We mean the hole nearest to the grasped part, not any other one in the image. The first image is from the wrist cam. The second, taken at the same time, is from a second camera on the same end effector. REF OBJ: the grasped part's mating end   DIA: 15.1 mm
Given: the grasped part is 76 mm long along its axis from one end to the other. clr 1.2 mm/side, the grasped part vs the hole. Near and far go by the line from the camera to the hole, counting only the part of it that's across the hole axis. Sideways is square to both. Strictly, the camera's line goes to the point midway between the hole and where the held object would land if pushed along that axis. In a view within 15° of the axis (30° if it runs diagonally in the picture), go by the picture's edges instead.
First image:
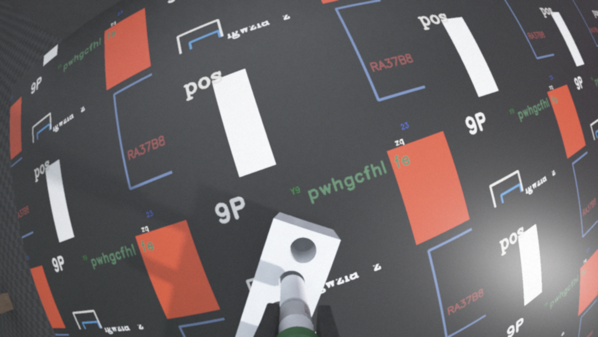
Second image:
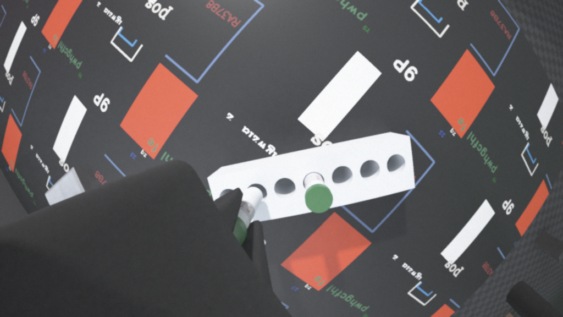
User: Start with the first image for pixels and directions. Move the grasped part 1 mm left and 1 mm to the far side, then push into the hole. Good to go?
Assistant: Not yet. Tilt the grasped part's tail end 4 deg left, pivoting on its tip. Then make that move, and push it straight in.
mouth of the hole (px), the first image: (291,282)
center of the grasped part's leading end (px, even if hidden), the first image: (292,285)
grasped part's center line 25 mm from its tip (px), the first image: (293,301)
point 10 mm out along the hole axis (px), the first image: (290,288)
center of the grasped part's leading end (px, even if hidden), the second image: (253,196)
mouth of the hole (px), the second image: (256,193)
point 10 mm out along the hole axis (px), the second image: (254,197)
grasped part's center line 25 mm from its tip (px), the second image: (247,205)
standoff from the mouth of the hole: 7 mm
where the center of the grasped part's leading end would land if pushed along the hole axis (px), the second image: (254,193)
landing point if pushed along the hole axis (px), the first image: (293,281)
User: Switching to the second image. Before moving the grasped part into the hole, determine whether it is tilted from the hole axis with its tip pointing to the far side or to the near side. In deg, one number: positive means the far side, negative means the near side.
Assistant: +2
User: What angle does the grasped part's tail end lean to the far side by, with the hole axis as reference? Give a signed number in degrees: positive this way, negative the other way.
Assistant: -2
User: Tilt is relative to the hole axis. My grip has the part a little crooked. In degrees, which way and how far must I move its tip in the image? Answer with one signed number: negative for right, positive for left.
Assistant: 3°
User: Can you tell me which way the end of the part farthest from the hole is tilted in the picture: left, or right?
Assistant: Left
